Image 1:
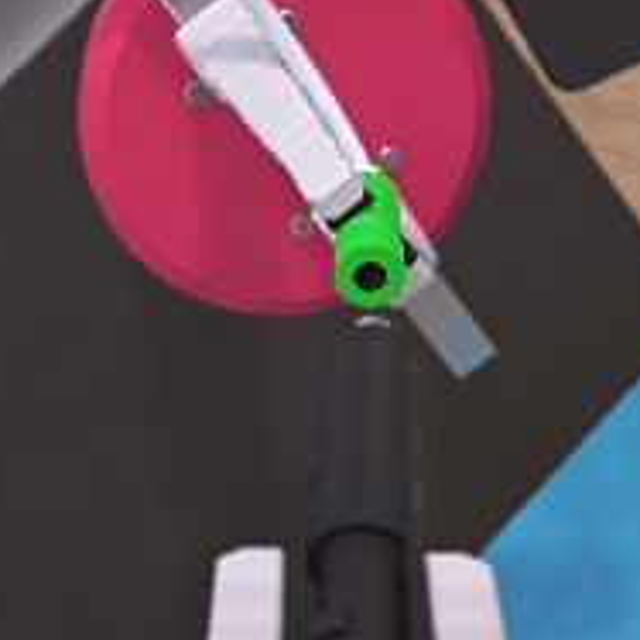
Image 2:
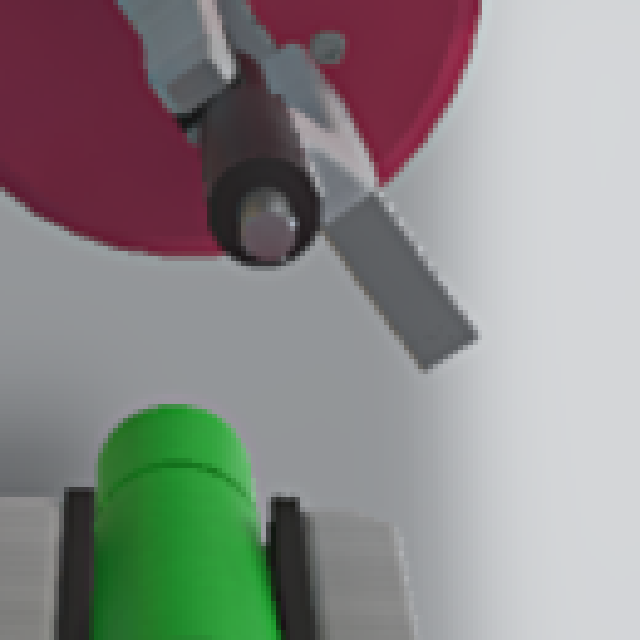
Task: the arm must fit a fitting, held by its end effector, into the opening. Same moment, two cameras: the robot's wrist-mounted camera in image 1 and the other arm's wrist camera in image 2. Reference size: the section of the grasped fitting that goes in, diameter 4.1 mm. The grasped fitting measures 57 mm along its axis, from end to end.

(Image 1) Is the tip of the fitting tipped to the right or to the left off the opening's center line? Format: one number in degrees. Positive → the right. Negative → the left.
2
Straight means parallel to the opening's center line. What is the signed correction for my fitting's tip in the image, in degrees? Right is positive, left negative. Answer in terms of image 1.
-2°
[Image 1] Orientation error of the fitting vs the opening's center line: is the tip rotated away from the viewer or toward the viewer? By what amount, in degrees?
0°
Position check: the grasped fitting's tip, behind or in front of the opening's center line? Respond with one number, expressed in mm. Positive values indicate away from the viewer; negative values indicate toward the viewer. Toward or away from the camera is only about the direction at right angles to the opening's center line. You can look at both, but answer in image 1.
-9.5
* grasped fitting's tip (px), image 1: (372, 331)
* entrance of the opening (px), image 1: (370, 277)
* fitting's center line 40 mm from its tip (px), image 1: (358, 634)
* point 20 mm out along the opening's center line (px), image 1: (372, 364)
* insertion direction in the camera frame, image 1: [0.03, -0.46, 0.89]
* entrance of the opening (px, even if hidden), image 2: (173, 475)
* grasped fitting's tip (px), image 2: (269, 236)
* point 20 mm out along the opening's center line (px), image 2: (164, 338)
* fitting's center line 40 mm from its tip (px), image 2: (242, 112)
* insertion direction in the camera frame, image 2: [-0.01, 0.21, -0.98]
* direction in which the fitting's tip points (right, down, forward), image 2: [-0.03, 0.18, -0.98]
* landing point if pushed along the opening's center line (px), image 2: (312, 398)
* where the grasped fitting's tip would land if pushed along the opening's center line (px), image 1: (368, 211)
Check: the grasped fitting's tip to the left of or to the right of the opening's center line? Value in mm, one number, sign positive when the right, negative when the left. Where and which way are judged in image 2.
8.8
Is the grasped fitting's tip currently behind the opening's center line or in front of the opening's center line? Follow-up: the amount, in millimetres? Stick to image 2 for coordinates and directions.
in front, 3.6 mm
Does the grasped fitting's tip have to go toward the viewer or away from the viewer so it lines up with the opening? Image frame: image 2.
away
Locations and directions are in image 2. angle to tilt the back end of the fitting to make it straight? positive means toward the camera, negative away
+2°
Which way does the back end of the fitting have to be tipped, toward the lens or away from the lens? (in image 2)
Toward the lens
